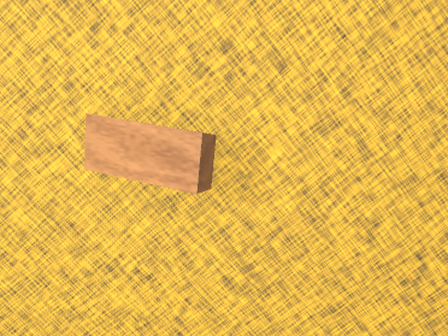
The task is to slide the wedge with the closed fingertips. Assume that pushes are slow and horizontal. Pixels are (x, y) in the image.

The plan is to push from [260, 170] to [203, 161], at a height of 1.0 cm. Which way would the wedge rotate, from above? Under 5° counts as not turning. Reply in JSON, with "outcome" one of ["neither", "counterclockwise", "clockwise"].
{"outcome": "neither"}
